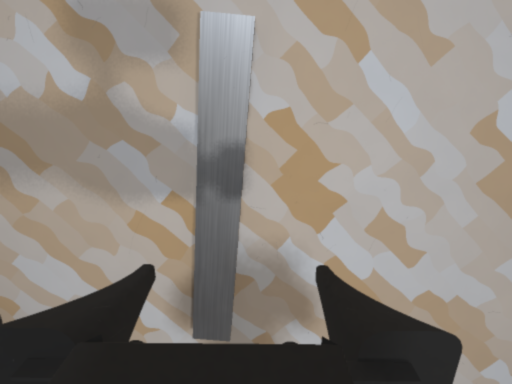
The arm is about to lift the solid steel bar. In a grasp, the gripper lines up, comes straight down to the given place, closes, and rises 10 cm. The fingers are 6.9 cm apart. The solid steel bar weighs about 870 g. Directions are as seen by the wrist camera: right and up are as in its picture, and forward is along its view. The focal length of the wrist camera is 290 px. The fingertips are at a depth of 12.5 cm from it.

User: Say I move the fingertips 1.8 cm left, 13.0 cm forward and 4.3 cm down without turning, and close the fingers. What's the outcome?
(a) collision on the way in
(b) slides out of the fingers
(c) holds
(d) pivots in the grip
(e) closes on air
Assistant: d

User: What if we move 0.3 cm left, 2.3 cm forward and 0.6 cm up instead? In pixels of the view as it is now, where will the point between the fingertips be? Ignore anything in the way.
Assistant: [232, 247]

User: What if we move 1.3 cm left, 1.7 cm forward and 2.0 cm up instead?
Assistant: [211, 220]
